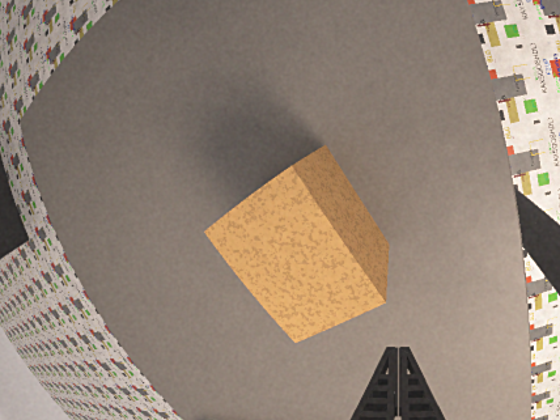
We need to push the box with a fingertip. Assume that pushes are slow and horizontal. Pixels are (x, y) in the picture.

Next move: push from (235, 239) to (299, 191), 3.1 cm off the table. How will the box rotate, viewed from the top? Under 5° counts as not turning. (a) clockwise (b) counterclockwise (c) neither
a
